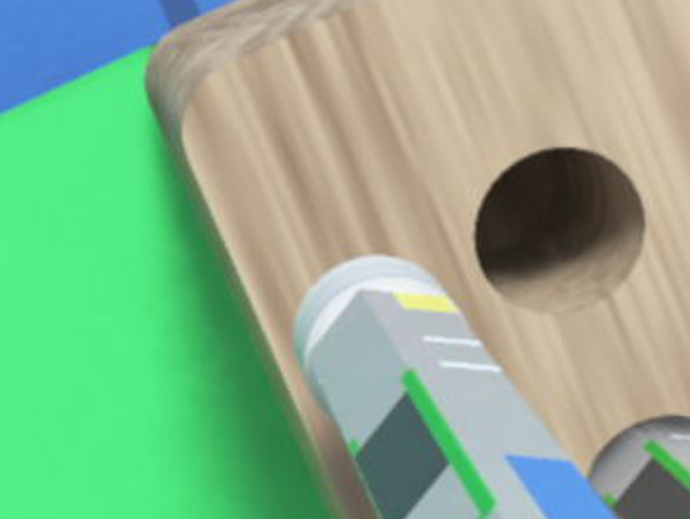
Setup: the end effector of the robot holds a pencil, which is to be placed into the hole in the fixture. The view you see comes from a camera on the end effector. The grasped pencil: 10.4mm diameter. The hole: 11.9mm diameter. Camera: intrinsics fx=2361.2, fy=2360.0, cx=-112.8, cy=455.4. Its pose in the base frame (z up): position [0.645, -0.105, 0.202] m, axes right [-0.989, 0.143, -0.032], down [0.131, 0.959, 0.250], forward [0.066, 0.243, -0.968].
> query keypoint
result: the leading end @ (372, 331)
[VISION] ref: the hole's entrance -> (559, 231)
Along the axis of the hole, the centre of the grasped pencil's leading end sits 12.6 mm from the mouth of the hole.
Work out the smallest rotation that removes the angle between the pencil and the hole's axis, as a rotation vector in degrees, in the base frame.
[2, -2, 0]

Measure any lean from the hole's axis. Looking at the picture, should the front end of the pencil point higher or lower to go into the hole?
lower

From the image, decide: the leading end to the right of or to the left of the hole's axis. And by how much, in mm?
14.9 mm left

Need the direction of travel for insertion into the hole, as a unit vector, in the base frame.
[0.00, 0.00, -1.00]
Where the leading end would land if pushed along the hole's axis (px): (342, 295)

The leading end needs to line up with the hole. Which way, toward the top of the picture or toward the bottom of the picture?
Up

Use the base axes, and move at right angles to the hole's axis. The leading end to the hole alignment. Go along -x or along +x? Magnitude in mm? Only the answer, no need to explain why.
15.4 mm -x
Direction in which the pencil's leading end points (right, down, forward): [0.06, -0.28, 0.96]
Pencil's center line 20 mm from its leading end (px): (420, 411)
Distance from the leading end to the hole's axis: 15.6 mm
